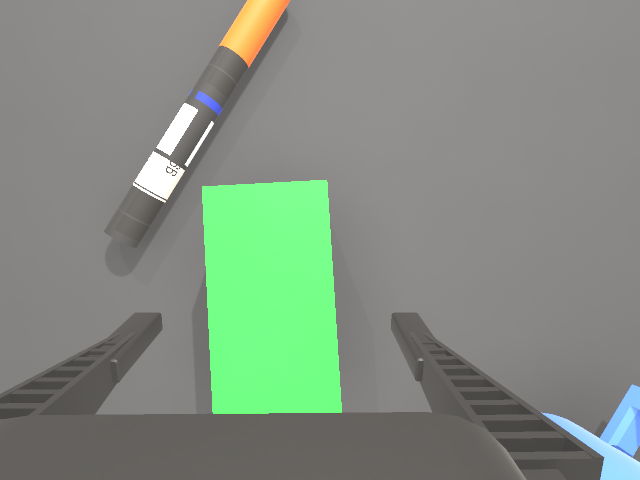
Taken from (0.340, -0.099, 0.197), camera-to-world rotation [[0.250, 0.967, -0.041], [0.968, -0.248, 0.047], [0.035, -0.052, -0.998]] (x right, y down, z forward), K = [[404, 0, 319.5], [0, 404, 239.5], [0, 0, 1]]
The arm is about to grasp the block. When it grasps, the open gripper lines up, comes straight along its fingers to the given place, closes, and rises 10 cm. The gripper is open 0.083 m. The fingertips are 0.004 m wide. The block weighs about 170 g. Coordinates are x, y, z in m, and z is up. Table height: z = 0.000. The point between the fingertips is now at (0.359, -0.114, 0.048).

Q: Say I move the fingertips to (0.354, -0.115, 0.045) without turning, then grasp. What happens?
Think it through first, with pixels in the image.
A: Open fingertips: (160, 307) and (384, 308)
Their height above the table: 0.045 m
Way in: clear.
The fingers overlap it by 0.005 m from their tips.
Width at the pads: 0.045 m
Once gripped, the pads press on it head-on.
Weight: about 170 g
Center of mass: (276, 295)
The pads can hold that.
Answer: It's held firmly, and lifts cleanly.
